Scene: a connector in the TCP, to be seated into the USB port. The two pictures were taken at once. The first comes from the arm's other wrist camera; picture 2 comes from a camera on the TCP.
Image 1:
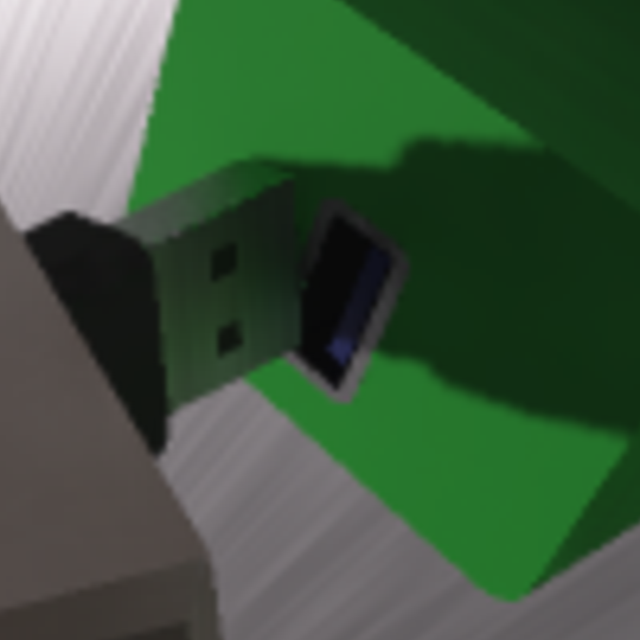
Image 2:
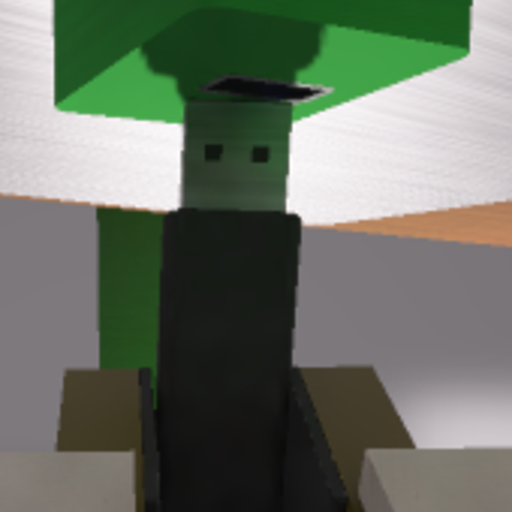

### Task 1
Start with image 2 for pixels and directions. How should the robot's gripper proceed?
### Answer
Tilt the connector's tail end 3° to the right, pivoting on its tip. Roll it 25° clockwise, as seen from its tail end. Move the connector 3 mm to the right and 4 mm nearer to the camera. Then push it straight in.
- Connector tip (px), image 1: (273, 252)
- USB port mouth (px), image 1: (337, 304)
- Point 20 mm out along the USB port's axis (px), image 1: (75, 457)
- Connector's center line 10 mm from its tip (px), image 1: (143, 318)
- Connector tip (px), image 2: (237, 104)
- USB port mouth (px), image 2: (266, 89)
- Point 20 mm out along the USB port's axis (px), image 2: (262, 278)
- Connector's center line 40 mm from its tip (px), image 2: (217, 452)
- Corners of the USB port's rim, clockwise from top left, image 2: (205, 89), (229, 76), (326, 89), (299, 100)
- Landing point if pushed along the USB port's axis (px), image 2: (237, 100)
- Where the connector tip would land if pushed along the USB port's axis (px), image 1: (278, 249)
